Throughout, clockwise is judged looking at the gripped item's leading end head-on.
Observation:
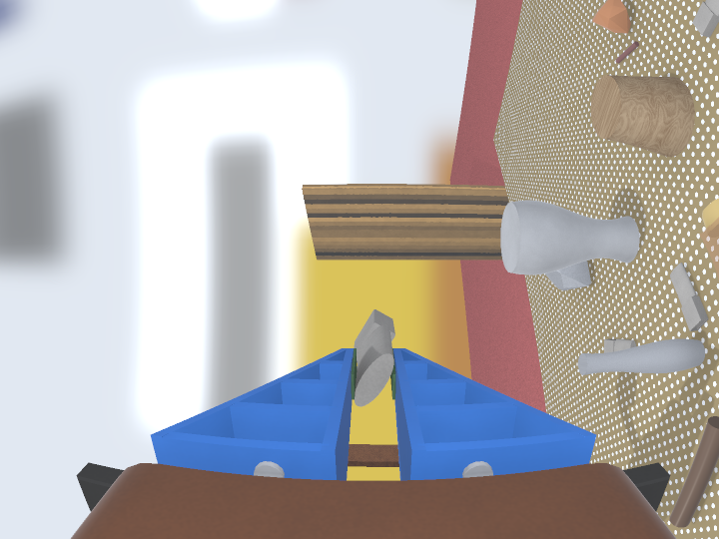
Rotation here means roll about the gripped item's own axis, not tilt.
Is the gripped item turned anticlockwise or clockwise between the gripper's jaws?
anticlockwise
